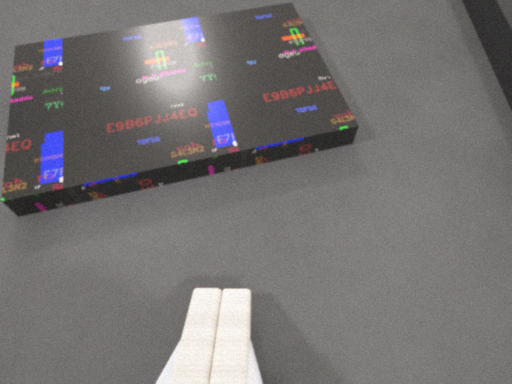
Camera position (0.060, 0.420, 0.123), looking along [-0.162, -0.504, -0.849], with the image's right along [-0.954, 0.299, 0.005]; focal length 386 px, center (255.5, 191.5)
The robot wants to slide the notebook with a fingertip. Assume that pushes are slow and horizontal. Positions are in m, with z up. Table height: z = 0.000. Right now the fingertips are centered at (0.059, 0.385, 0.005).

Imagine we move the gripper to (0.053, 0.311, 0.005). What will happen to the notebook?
It slides along with almost no turn.

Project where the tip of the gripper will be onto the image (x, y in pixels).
(190, 123)

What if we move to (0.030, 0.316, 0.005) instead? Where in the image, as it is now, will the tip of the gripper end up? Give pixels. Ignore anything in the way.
(248, 119)

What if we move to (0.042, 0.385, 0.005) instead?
(275, 284)
